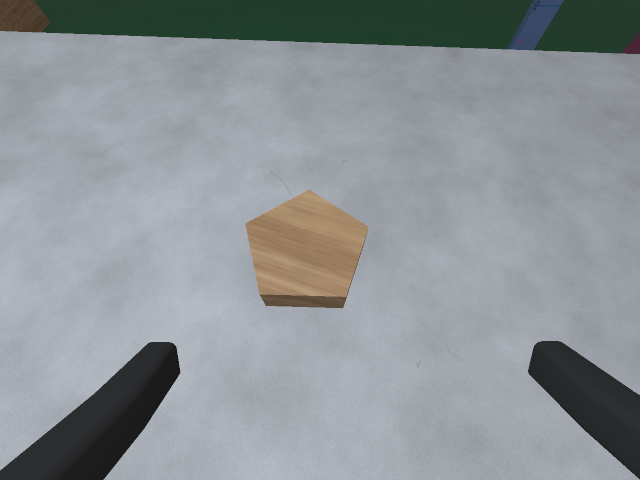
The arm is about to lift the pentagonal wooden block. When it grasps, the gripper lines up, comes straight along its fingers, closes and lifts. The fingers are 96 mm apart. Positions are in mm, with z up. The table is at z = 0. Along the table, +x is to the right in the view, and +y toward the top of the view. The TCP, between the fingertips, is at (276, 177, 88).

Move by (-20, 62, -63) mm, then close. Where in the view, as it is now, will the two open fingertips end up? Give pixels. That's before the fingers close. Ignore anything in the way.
(216, 254) and (387, 254)

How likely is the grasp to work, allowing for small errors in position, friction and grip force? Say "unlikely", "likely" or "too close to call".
unlikely

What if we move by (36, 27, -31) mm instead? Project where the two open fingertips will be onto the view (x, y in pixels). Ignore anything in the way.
(314, 298) and (549, 298)

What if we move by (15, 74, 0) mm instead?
(259, 157) and (503, 158)
